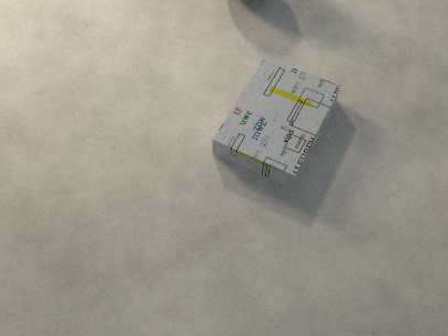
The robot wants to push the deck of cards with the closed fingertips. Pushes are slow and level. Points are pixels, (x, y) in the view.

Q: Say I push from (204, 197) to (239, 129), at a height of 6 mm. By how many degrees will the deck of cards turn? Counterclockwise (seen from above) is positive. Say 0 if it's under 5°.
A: -13
